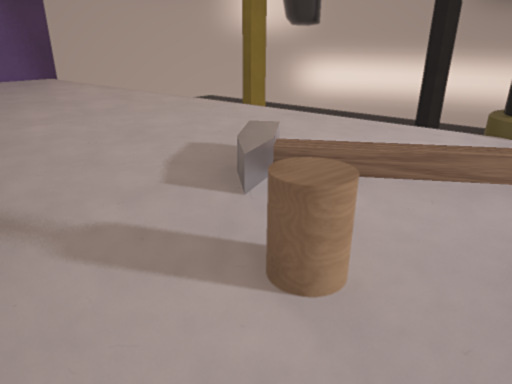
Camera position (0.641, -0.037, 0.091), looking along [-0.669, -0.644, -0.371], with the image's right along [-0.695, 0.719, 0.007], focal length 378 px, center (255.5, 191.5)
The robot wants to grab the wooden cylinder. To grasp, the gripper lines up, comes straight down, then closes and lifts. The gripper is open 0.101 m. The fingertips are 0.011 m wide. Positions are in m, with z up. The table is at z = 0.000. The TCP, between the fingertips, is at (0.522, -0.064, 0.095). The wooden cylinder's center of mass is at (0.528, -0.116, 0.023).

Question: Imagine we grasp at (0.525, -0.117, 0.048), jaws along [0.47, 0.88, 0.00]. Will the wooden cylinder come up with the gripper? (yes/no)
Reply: no
